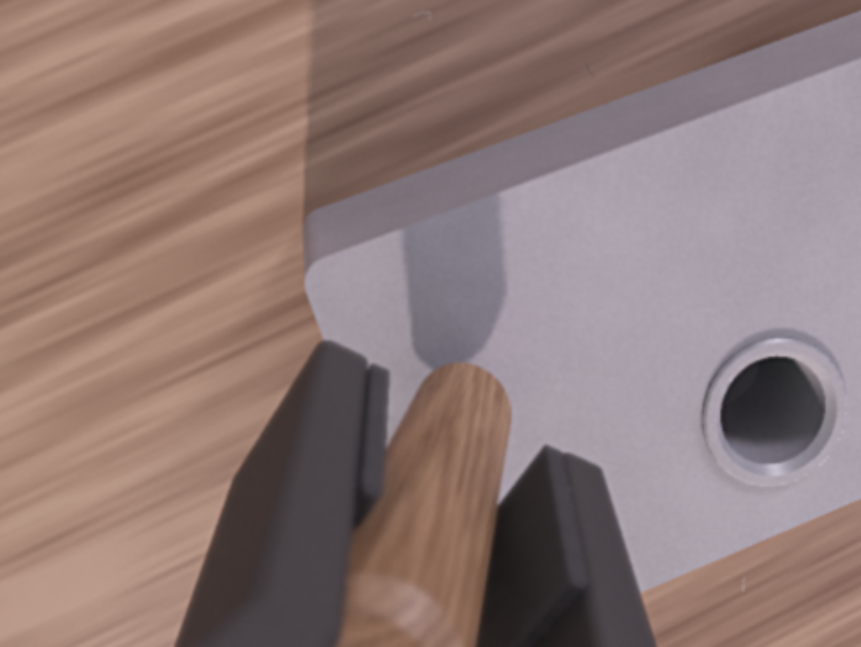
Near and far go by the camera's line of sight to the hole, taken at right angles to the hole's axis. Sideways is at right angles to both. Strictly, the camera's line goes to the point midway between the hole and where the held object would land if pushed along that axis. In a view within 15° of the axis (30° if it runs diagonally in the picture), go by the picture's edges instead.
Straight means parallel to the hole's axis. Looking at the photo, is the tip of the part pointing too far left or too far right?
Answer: It's pointing too far right.

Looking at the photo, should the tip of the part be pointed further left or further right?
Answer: It should be pointed further left.

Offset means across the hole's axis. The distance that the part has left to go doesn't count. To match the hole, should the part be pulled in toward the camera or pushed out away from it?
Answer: Pushed out

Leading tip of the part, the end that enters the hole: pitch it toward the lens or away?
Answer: Toward the lens

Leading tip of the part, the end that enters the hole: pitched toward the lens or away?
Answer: Away

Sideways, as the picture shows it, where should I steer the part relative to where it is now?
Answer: Further right

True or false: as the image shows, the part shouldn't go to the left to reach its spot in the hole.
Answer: True
